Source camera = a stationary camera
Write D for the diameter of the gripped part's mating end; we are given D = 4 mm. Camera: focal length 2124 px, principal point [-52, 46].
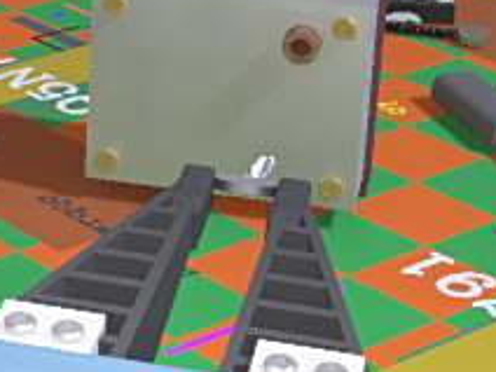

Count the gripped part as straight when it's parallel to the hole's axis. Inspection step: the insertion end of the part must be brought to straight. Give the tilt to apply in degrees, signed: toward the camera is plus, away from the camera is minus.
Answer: 14°
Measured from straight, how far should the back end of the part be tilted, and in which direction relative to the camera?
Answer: 14°, away from the camera
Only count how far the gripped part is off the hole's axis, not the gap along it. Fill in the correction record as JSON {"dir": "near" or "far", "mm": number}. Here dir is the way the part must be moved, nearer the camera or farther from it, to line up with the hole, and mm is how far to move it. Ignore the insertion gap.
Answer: {"dir": "near", "mm": 8.6}
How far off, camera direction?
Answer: 8.6 mm too far from the camera.
